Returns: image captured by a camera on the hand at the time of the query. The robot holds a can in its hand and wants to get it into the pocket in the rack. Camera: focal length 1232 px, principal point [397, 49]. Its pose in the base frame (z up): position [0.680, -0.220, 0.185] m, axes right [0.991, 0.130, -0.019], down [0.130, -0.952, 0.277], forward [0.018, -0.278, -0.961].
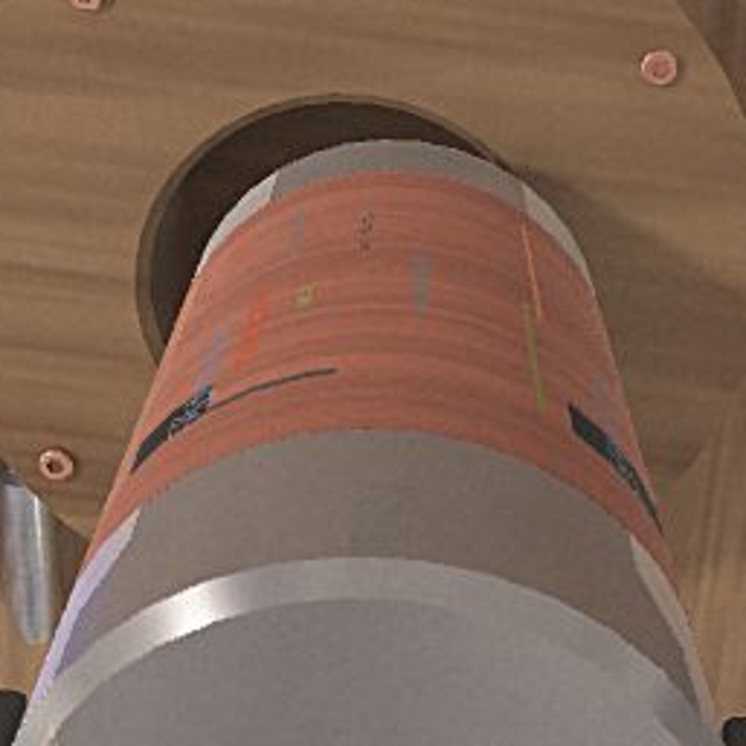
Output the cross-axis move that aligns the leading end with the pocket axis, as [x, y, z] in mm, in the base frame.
[-7.7, -0.7, 0.0]
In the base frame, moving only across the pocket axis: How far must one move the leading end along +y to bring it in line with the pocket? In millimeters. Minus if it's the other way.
-0.7
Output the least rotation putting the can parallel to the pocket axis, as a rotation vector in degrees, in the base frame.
[0, 0, 0]
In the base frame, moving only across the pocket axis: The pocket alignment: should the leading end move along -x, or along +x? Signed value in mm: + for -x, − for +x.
+7.7
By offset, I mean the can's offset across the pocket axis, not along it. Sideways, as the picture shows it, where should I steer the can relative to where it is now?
Further left
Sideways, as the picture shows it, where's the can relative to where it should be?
Too far right
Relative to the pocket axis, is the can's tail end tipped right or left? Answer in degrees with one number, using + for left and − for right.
0
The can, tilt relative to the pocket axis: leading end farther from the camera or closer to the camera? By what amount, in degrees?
0°
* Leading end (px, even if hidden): [393, 324]
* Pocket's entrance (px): [345, 294]
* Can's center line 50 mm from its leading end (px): [383, 543]
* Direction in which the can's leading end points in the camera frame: [0.02, -0.28, 0.96]
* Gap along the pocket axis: 9.0 mm
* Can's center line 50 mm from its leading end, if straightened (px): [383, 542]
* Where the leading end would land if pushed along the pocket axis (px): [394, 297]
